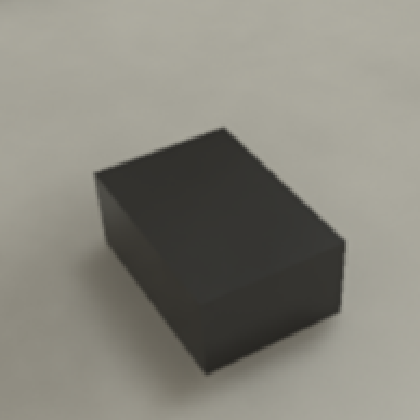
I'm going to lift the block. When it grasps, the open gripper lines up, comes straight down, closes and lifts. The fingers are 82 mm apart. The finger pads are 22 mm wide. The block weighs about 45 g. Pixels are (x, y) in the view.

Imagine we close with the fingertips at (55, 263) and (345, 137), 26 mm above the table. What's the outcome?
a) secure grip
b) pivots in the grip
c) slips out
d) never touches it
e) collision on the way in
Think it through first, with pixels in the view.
Way in: clear.
Between the pads: nothing. They close 2 mm short of it.
Answer: d
